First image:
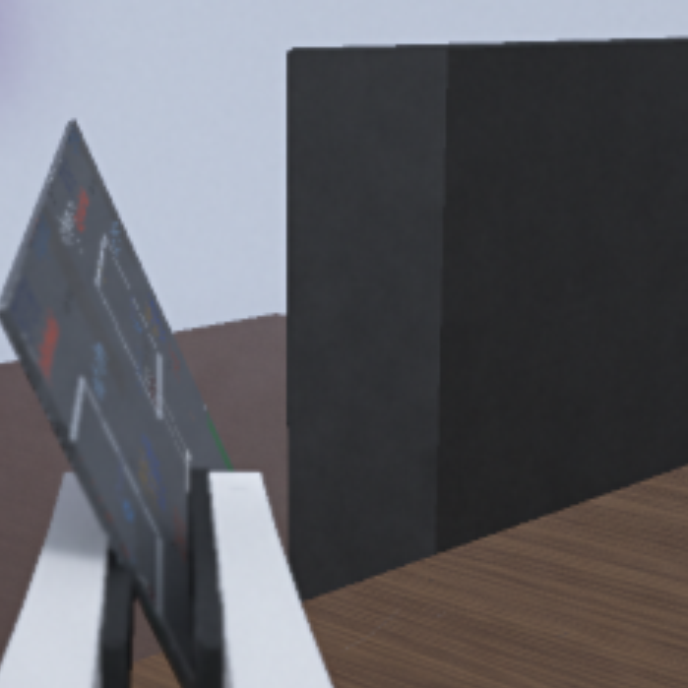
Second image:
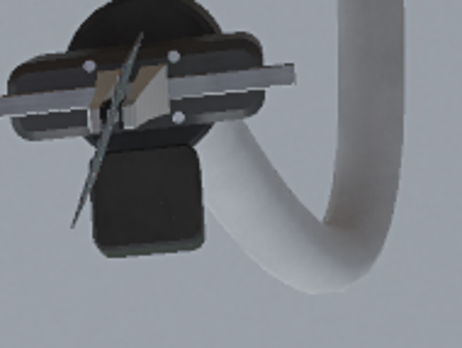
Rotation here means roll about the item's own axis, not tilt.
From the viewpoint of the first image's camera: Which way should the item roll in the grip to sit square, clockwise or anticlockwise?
Clockwise
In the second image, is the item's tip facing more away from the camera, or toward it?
Toward
